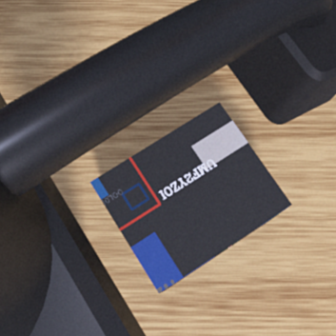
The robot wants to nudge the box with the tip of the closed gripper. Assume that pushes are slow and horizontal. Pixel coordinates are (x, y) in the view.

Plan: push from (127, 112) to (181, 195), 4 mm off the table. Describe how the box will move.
It slides along with almost no turn.
